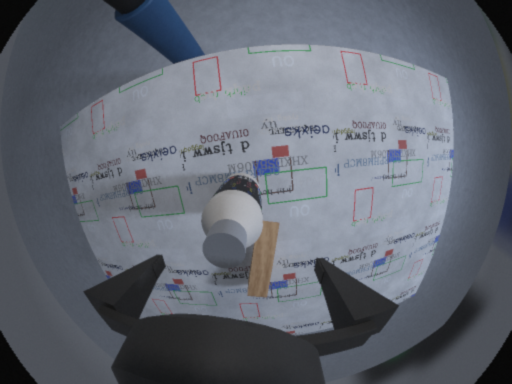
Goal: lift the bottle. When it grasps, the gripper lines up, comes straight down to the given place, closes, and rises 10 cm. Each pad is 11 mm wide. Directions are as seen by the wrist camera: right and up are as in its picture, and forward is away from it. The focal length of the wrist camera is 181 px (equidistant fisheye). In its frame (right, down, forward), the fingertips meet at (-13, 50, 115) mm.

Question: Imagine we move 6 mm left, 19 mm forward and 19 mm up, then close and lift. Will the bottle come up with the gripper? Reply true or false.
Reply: true
